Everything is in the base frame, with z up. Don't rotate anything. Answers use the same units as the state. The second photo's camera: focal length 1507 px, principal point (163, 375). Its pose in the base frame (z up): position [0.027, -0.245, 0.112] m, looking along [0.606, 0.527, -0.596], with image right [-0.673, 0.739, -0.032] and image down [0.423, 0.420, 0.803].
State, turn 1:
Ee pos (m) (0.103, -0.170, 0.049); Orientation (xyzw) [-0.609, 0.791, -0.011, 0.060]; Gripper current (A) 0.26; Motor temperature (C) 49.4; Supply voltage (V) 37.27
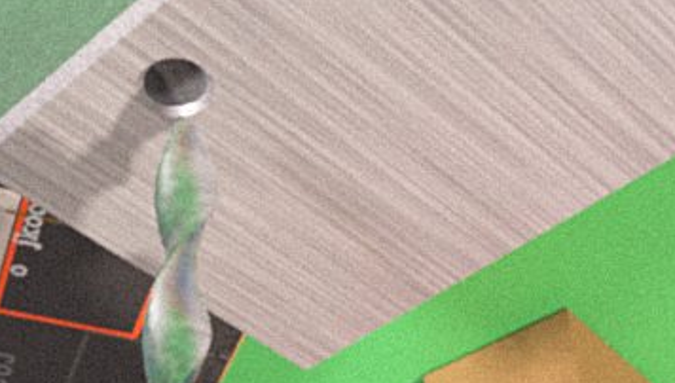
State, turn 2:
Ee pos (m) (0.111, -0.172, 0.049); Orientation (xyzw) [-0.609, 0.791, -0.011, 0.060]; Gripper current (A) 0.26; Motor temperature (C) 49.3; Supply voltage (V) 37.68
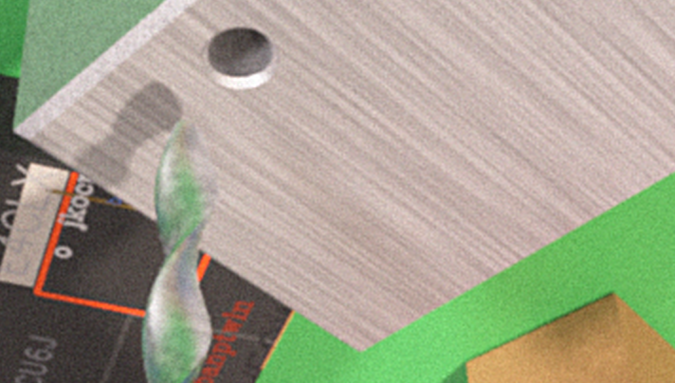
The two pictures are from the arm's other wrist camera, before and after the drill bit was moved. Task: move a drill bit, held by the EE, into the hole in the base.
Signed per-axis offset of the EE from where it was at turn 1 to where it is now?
(0.008, -0.002, 0.000)
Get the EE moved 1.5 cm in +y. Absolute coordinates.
(0.111, -0.157, 0.049)
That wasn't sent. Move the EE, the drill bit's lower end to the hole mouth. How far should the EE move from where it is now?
(-0.005, 0.002, -0.009)
